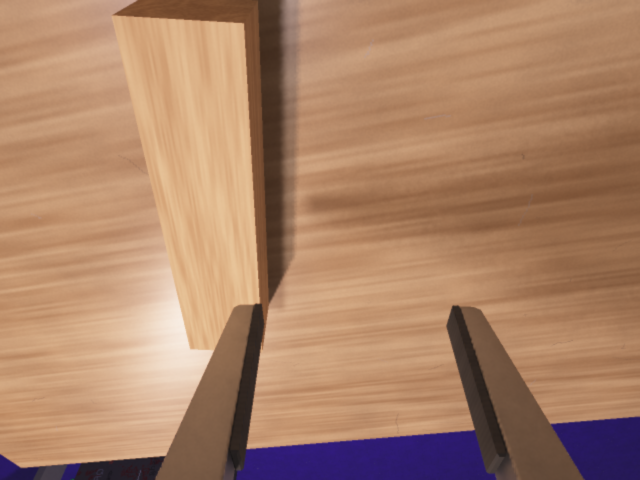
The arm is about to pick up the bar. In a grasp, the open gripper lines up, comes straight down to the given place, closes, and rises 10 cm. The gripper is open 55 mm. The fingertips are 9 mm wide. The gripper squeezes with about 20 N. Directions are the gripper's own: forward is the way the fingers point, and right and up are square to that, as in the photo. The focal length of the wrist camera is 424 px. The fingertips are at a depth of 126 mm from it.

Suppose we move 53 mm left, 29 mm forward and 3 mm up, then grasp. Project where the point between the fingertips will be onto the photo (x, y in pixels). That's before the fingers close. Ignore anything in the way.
[199, 243]

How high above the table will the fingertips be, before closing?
32 mm

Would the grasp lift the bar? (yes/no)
no

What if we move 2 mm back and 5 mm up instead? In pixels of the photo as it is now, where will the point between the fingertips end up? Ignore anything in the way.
[357, 306]

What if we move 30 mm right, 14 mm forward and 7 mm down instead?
[443, 296]
